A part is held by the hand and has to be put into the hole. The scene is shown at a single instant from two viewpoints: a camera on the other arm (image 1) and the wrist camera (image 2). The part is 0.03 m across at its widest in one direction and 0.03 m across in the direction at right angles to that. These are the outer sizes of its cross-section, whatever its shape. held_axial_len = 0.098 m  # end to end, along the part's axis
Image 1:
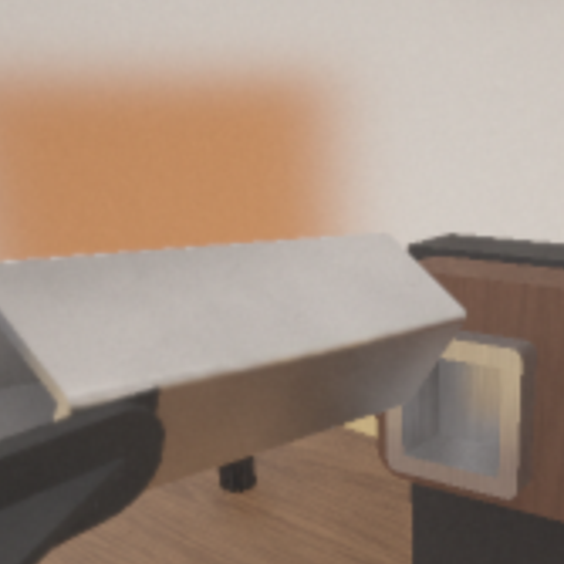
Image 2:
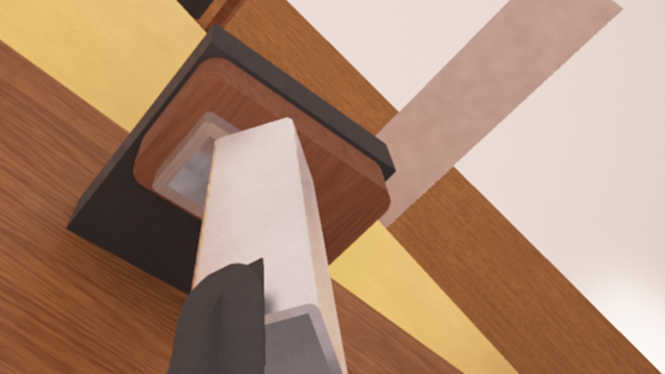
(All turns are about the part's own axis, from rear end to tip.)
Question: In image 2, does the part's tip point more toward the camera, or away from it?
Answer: away
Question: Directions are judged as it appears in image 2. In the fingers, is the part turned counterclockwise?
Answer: no
